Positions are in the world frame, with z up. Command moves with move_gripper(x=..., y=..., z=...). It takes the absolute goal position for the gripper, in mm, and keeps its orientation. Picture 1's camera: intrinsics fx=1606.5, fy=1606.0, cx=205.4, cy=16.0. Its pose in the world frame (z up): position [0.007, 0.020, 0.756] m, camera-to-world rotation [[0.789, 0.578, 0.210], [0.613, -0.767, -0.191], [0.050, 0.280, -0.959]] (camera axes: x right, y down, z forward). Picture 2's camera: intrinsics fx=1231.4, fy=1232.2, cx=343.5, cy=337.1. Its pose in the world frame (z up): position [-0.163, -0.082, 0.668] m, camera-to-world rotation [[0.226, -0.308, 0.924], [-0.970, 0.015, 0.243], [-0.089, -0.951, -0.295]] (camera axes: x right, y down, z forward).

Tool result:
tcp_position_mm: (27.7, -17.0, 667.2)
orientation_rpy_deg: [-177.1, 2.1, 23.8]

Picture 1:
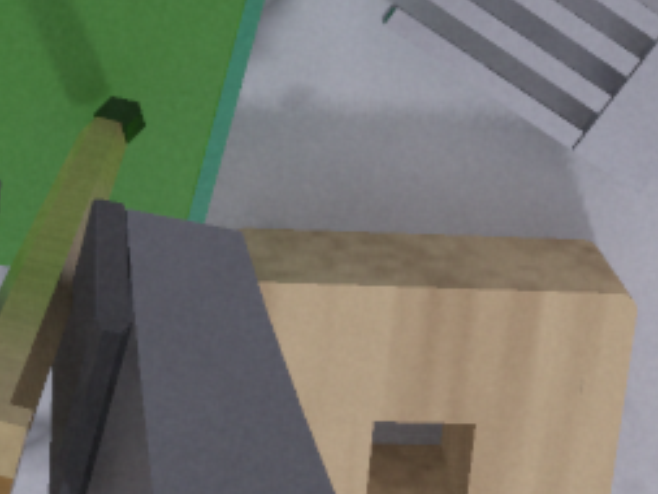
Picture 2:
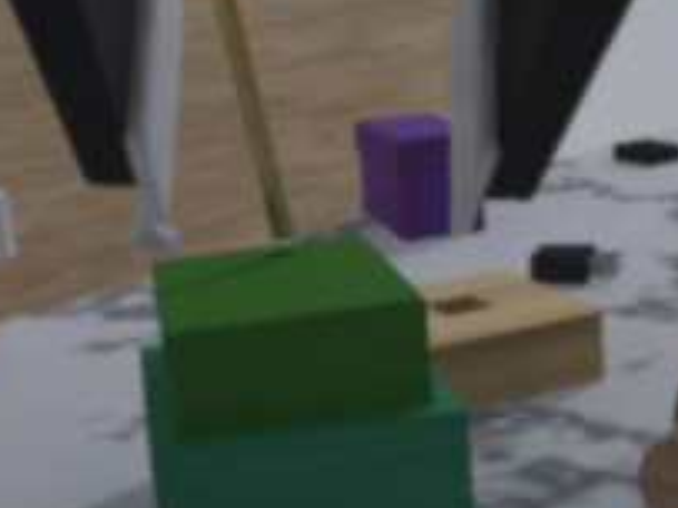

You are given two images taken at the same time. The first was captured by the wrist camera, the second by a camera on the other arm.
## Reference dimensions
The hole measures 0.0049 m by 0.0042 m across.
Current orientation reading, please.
[-177.1, 2.1, 23.8]

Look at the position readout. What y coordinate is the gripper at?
-17.0 mm

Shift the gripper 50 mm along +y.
move_gripper(x=27.7, y=33.0, z=667.2)
